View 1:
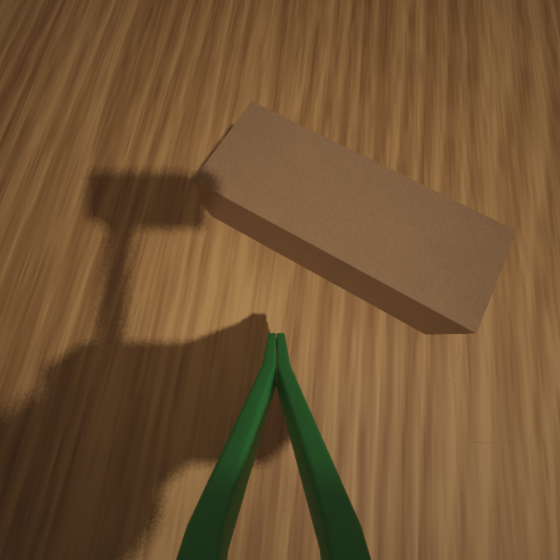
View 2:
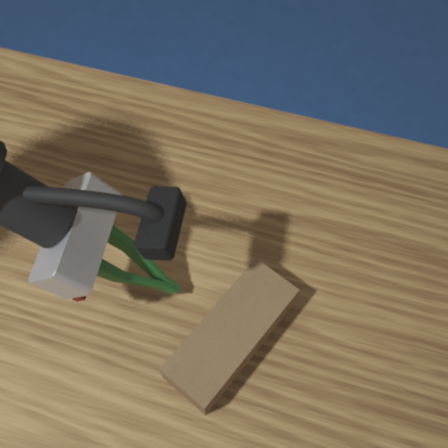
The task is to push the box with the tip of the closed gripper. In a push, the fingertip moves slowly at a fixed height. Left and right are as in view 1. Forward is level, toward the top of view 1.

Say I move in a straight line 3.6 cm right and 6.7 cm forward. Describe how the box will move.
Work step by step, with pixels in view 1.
The push goes from (276, 344) to (338, 225).
In view 1, it goes mostly up.
The center of mass is at (342, 222).
The push's line passes through the center of mass.
Pushing up, through the center of mass, slides it with almost no turn.
Answer: It slides along with almost no turn.

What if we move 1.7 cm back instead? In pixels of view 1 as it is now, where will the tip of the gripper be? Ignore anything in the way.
(276, 379)
